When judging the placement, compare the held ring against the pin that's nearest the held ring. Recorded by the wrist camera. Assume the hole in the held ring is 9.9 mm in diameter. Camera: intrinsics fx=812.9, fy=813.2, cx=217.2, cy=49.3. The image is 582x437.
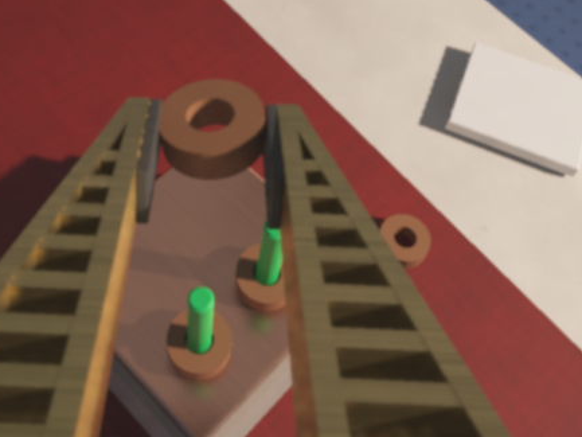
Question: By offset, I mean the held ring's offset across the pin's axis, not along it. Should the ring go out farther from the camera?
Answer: No
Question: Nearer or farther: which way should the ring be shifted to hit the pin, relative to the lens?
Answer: Nearer
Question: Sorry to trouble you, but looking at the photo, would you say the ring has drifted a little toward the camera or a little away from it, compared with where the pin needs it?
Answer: away
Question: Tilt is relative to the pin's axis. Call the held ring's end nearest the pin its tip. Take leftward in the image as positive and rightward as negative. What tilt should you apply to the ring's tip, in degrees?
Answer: 7°
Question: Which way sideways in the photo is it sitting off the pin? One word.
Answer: right
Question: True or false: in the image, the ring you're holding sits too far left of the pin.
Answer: False
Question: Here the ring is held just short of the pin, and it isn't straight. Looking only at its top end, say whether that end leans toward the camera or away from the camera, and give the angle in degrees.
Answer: Away from the camera, 13°
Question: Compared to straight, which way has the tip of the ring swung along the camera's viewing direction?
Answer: Toward the camera
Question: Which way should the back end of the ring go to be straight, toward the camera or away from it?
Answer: Toward the camera, by 13°.
